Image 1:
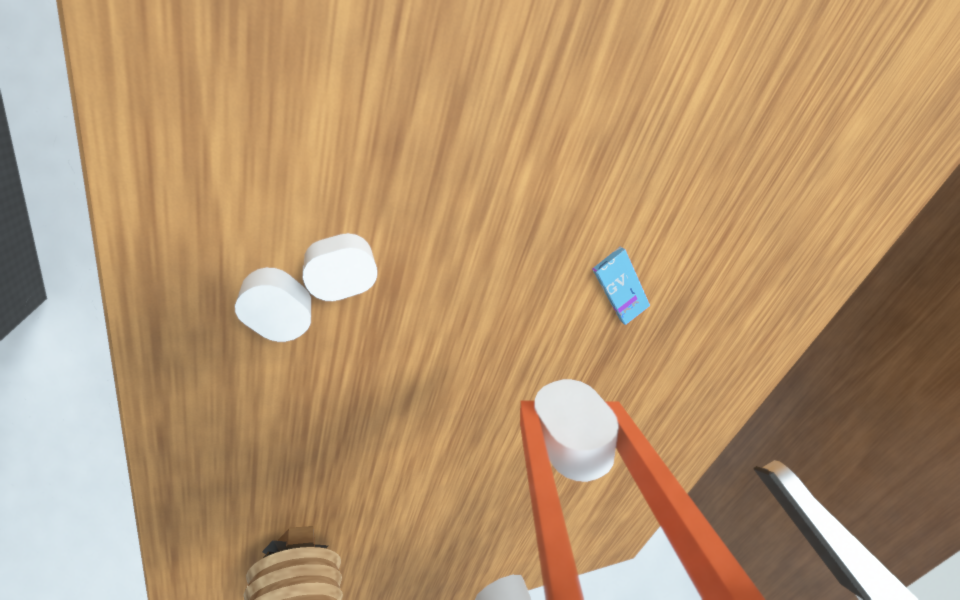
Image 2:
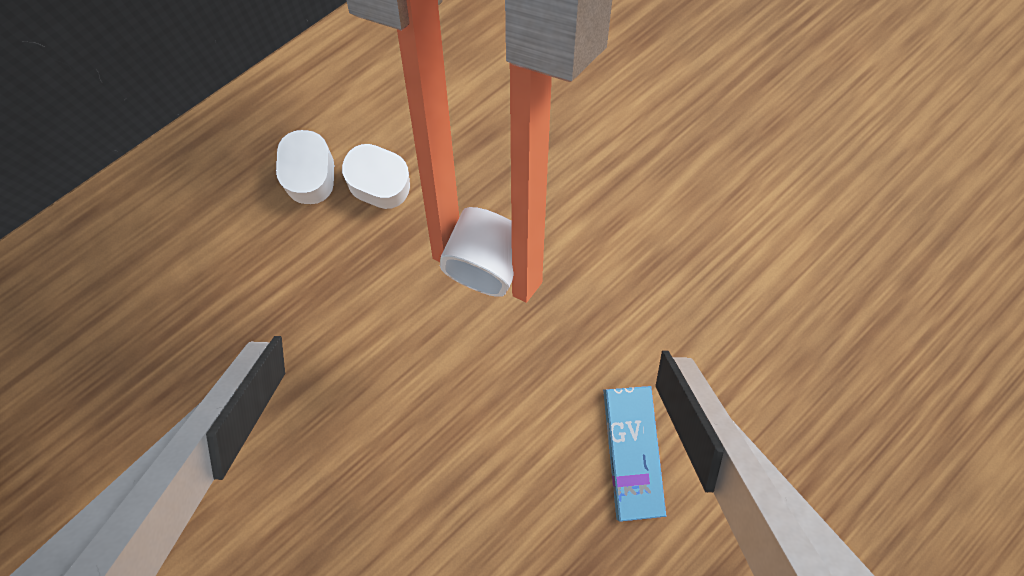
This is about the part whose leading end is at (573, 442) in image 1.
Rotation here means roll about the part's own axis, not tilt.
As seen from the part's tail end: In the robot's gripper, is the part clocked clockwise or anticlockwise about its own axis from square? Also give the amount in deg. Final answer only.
anticlockwise, 21°

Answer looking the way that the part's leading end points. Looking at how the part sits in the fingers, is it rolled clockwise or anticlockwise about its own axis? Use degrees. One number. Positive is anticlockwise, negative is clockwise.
21
